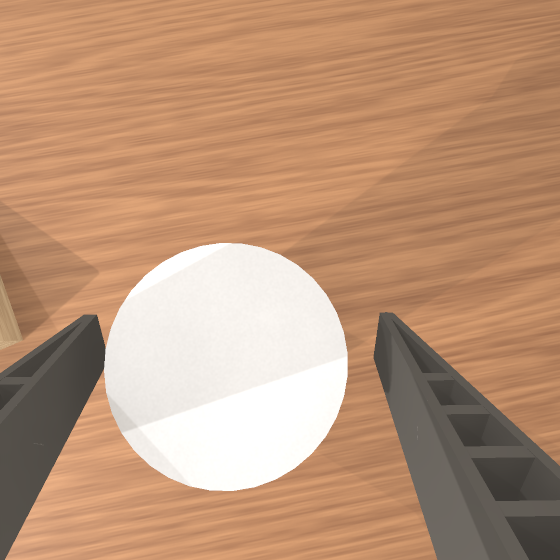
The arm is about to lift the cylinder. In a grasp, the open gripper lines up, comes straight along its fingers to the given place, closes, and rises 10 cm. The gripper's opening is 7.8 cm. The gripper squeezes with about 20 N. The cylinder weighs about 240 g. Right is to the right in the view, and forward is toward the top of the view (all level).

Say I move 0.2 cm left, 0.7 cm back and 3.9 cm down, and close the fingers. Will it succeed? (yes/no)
yes

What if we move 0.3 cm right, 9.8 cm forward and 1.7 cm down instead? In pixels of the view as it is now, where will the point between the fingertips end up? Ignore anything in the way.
(256, 63)

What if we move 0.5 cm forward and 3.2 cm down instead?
(248, 322)

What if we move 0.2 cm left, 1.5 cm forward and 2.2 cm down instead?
(242, 292)

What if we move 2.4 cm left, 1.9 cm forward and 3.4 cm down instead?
(187, 283)

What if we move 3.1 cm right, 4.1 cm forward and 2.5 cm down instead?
(331, 221)

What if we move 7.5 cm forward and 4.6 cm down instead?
(252, 157)

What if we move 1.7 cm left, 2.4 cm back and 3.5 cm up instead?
(132, 470)
